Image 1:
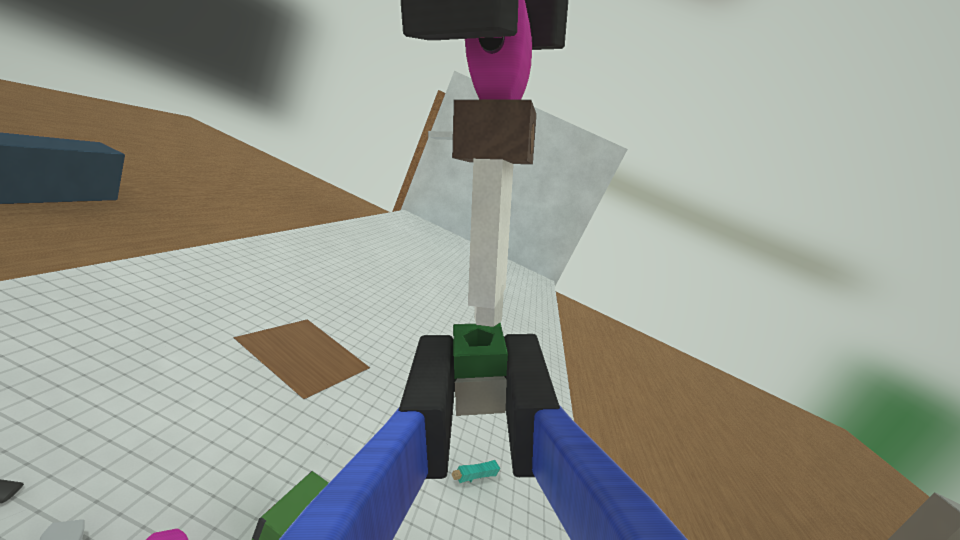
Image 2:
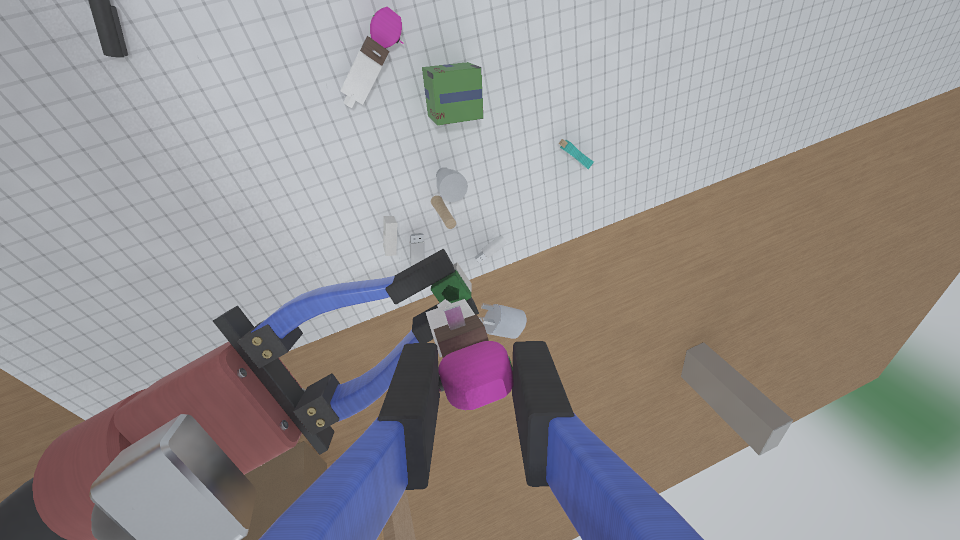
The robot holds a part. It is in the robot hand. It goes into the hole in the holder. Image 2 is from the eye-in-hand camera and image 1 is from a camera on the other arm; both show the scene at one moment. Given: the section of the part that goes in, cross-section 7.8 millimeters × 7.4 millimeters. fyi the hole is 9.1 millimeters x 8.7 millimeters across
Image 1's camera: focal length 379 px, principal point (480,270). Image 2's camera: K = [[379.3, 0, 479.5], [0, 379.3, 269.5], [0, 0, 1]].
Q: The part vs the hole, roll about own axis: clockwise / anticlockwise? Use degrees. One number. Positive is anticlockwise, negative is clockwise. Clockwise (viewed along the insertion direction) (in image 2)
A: -17
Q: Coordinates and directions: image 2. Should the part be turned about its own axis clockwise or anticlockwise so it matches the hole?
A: anticlockwise
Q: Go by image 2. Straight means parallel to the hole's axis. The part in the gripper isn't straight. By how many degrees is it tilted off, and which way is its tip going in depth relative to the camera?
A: 6°, tip away from the camera
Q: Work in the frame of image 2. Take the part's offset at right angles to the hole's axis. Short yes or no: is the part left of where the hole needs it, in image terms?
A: Yes
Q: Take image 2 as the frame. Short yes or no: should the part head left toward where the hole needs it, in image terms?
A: No
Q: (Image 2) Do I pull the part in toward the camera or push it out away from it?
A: Pull it in toward the camera, 4.2 mm.
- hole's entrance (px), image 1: (478,337)
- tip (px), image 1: (487,321)
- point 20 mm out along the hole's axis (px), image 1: (478,275)
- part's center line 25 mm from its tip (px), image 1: (491,229)
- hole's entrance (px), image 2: (450,293)
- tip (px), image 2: (444,307)
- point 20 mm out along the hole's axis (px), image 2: (448,309)
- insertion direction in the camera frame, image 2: [-0.02, -0.29, 0.96]
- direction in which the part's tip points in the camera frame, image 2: [-0.24, -0.22, 0.95]
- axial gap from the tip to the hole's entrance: 8.1 mm
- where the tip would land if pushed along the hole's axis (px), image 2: (446,300)
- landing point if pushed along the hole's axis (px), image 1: (486,345)
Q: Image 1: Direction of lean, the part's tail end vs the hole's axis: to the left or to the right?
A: right
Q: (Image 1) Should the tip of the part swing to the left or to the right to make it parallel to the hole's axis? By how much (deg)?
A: 2° right
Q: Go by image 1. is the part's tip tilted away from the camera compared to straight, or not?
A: no
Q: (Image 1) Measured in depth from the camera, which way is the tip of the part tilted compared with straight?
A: Toward the camera
